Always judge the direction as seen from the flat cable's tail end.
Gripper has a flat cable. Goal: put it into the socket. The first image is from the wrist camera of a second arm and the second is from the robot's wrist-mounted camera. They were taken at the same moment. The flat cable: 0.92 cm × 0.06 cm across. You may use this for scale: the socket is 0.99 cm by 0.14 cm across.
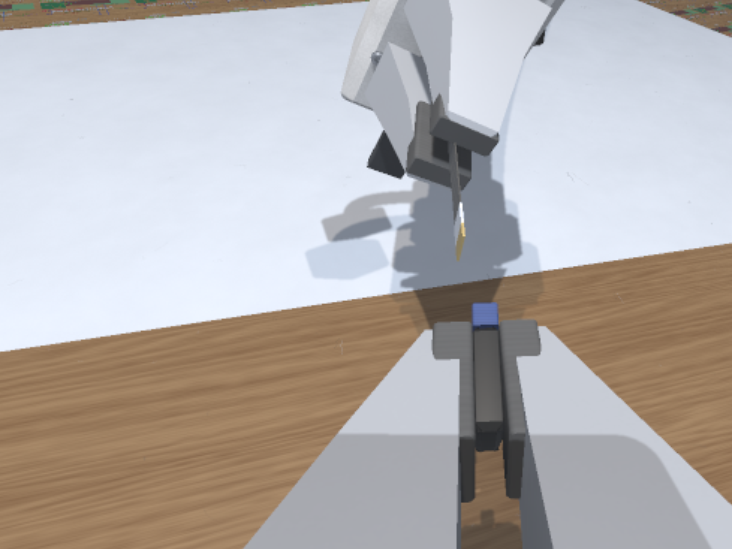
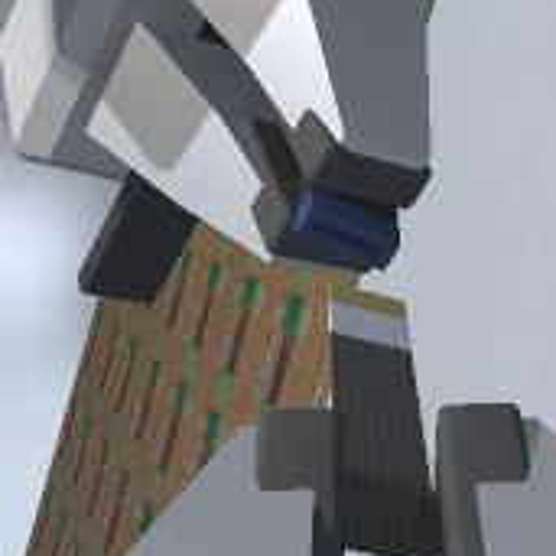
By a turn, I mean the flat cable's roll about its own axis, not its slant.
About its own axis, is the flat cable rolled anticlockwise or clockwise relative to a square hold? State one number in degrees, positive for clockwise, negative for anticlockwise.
19
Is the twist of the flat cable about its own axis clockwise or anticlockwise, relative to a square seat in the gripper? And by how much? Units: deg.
Clockwise, 19°
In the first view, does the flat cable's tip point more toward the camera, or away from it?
Toward
